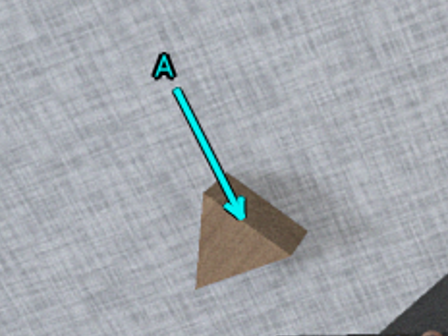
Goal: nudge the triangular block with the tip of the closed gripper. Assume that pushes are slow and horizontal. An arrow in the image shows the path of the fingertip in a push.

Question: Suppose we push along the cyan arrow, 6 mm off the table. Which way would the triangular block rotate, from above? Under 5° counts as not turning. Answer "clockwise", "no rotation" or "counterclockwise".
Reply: no rotation
